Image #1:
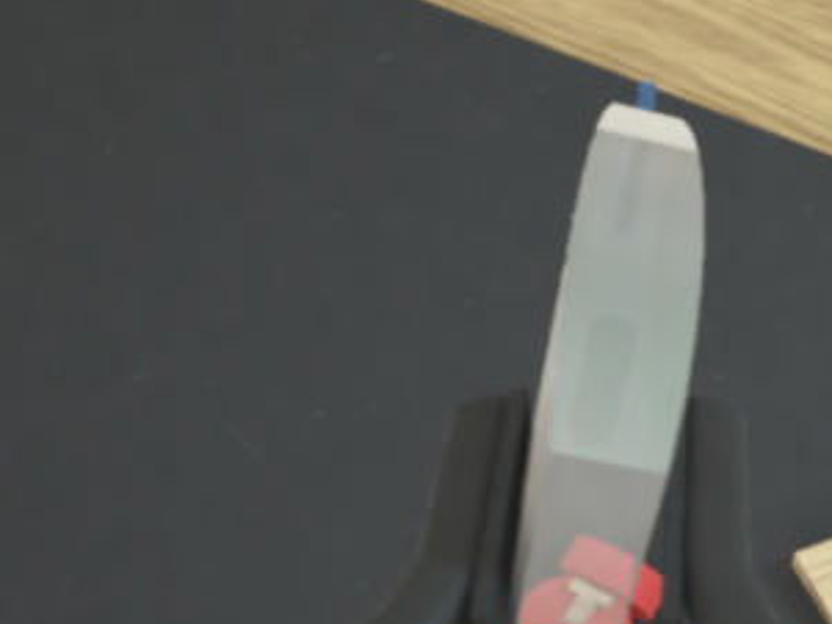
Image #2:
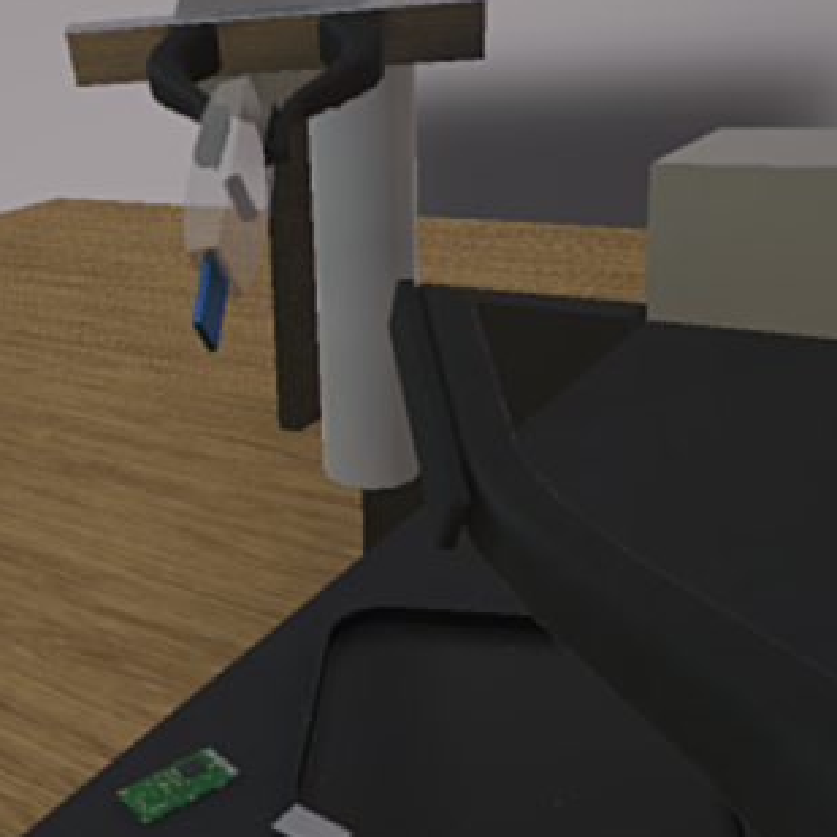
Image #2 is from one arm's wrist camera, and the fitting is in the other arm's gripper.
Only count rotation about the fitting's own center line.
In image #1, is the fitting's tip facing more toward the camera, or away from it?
away
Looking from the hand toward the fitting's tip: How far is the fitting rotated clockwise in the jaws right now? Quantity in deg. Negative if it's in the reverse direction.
+14
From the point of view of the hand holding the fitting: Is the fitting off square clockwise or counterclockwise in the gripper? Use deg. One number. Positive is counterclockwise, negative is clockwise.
-14
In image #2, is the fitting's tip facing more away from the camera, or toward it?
toward
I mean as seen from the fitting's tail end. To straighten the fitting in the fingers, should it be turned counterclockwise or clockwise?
counterclockwise
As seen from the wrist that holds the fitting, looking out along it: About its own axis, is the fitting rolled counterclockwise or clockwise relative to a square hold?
clockwise
